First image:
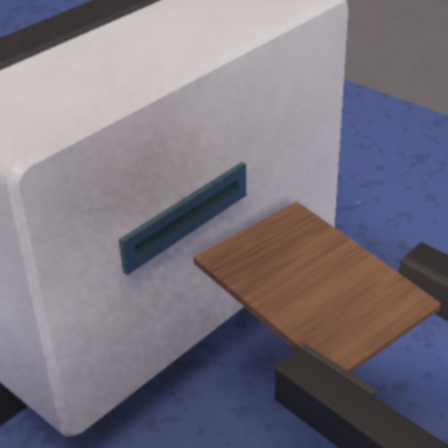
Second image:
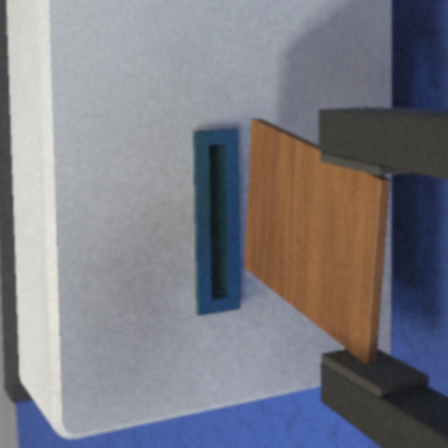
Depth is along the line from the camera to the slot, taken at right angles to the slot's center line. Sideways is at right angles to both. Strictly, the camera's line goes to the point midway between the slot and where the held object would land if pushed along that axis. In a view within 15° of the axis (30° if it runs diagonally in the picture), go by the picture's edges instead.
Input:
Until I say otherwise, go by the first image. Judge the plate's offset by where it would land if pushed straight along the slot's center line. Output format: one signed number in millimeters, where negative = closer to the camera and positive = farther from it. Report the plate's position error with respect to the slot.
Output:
8
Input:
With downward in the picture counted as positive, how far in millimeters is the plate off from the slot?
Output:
-5 mm
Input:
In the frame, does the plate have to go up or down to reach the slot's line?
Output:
It has to go down in the frame.
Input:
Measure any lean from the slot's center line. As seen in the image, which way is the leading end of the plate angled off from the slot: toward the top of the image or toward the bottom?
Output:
top
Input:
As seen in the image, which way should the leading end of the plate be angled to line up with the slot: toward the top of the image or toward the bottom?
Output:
bottom
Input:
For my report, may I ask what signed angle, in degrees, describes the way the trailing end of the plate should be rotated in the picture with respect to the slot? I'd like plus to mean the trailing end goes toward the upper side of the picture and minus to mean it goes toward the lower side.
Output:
+6°
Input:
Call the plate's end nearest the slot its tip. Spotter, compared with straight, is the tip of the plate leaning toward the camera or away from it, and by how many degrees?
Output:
Away from the camera, 5°
